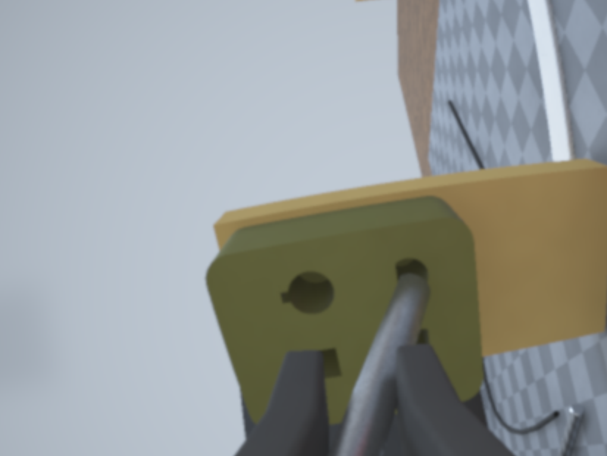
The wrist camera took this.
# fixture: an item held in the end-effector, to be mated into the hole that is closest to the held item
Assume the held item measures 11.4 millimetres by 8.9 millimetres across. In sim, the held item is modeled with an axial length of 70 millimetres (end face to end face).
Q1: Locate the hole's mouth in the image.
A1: x=408, y=276
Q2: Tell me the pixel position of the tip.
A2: x=411, y=290
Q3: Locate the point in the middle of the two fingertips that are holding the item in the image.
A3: x=361, y=389
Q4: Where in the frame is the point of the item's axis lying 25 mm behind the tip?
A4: x=391, y=345
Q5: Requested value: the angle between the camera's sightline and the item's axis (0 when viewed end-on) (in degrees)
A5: 36 degrees
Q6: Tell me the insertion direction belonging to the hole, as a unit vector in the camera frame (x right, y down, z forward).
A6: [-0.13, -0.39, 0.91]
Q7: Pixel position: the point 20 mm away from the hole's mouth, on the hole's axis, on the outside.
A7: x=418, y=305
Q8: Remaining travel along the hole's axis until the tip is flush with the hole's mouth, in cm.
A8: 0.31 cm
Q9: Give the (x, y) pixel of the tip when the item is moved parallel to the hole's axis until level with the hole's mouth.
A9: x=410, y=286
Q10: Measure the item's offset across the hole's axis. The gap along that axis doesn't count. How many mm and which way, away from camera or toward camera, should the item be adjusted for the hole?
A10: 3.0 mm toward the camera.
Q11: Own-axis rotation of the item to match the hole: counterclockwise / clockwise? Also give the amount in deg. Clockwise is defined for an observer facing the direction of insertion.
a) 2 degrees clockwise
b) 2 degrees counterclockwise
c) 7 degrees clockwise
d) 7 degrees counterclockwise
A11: d
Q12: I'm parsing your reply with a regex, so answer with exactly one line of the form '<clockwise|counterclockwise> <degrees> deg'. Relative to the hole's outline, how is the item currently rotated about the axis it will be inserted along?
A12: clockwise 7 deg
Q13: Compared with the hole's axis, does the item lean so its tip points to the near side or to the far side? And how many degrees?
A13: Near side, 5 degrees
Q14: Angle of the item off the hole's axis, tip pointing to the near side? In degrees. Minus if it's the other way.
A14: 5
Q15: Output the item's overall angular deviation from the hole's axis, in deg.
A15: 22 degrees
